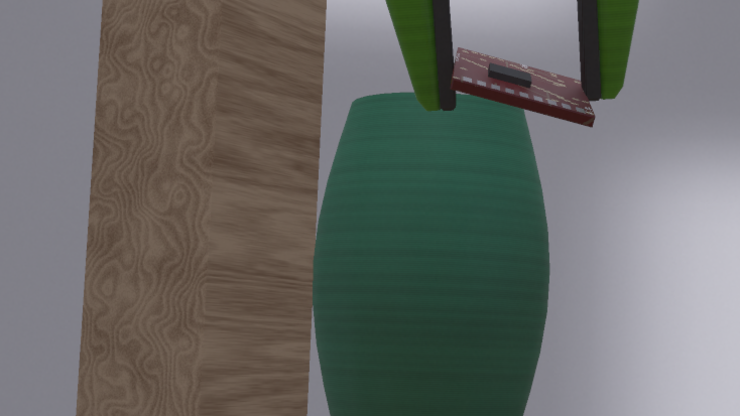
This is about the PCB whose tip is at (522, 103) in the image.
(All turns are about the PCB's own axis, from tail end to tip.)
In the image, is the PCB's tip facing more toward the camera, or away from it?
Toward

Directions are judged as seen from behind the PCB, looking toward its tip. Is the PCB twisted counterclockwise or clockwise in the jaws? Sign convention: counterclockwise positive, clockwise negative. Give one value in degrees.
19
